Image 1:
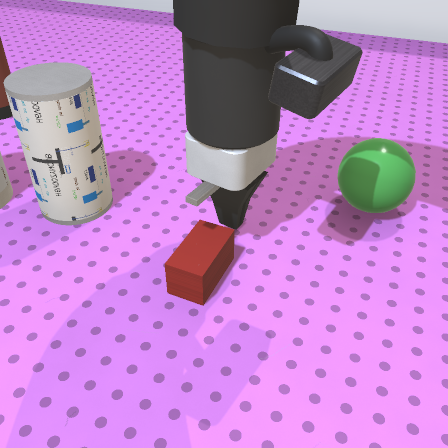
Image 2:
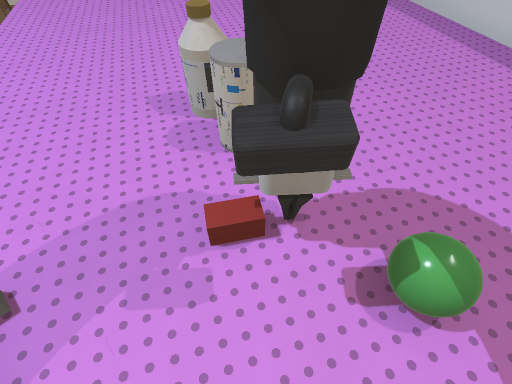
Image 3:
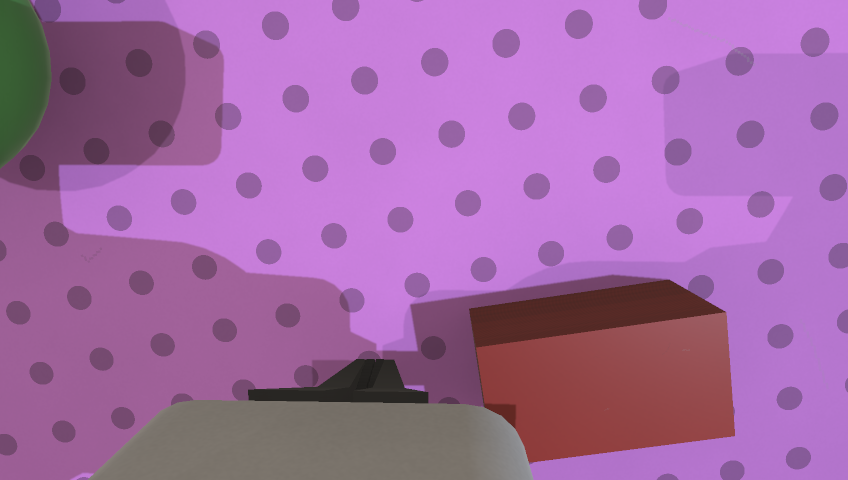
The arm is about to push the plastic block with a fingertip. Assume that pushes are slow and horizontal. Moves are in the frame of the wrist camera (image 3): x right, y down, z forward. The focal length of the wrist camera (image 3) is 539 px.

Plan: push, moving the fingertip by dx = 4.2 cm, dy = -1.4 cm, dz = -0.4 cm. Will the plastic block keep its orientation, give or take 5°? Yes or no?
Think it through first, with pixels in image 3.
The push goes from (375, 387) to (532, 338).
In image 3, it goes mostly right.
The center of mass is at (588, 365). Projected to the push's height, it's at (583, 358).
The push's line passes above the center of mass.
Pushing right, above the center of mass, turns it clockwise.
Answer: No
